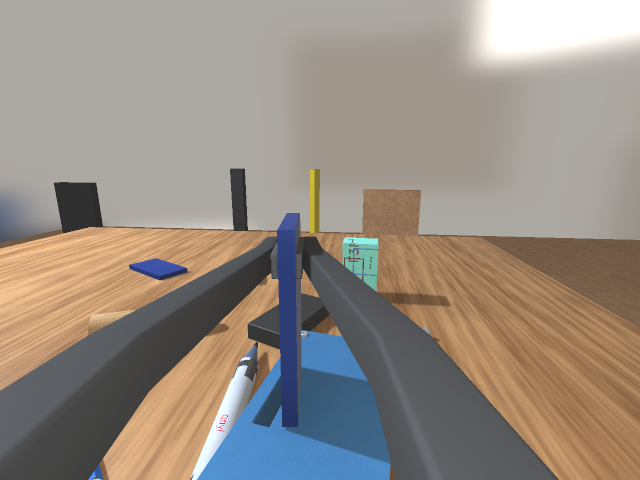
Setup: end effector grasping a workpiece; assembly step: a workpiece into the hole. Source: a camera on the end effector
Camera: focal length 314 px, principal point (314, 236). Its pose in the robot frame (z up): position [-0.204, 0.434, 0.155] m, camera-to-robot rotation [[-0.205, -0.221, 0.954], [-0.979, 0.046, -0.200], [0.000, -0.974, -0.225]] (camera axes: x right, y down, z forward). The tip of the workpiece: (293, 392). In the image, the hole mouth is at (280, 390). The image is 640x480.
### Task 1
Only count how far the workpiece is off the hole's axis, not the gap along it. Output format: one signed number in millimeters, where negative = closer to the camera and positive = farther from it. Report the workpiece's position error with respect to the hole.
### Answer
-3.0
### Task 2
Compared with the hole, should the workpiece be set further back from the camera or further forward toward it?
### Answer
Further back
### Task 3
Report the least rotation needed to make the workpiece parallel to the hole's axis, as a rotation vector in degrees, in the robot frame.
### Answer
[0, 0, 0]
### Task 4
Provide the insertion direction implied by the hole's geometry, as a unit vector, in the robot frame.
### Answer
[0.00, 0.00, -1.00]
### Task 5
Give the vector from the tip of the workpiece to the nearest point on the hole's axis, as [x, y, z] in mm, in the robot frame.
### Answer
[3.6, 5.9, 0.0]
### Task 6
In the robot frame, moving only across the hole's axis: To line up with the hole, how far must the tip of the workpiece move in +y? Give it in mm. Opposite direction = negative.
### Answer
5.9
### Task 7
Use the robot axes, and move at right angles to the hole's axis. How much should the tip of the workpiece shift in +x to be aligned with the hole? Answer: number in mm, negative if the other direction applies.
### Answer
3.6
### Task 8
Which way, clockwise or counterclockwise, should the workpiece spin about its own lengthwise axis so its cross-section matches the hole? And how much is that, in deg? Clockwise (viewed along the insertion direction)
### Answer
17° clockwise
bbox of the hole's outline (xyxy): [253, 363, 301, 426]
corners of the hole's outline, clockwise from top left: (288, 363), (301, 366), (269, 426), (253, 422)
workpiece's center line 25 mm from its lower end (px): (292, 346)
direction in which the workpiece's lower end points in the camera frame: [0.00, 0.97, 0.23]
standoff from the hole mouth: 1.0 mm
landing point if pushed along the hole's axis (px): (293, 394)
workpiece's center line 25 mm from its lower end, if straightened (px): (292, 346)
